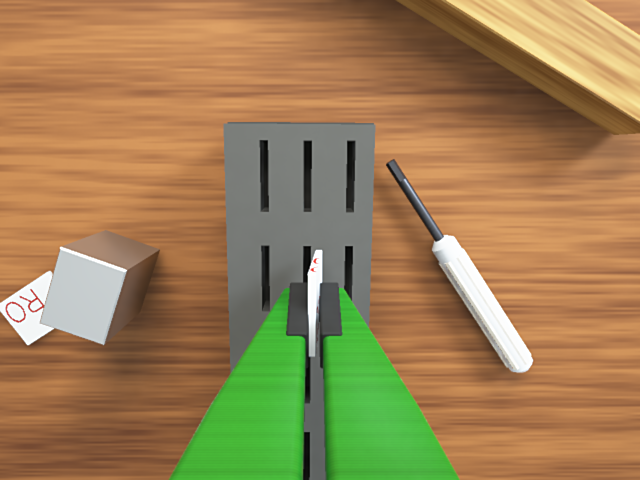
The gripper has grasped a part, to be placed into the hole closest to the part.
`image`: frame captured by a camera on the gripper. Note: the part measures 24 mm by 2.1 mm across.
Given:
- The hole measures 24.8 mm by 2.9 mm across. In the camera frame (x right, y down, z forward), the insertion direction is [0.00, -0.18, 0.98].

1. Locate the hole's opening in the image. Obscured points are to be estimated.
(307, 279)
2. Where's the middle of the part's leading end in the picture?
(319, 284)
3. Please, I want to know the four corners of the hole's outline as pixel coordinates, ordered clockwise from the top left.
(303, 245), (311, 245), (310, 311), (302, 311)
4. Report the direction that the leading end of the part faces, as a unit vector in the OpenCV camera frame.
[0.07, -0.18, 0.98]
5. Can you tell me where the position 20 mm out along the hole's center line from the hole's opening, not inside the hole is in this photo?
(306, 296)
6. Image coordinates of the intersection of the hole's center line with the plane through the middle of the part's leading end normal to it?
(306, 284)
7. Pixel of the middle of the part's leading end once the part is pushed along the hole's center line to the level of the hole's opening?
(318, 278)
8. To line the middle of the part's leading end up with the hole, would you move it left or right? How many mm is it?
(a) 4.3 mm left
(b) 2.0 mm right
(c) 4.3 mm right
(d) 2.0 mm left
a
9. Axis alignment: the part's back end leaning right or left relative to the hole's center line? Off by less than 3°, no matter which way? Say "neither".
Left
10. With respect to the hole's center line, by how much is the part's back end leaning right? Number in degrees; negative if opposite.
-4.2
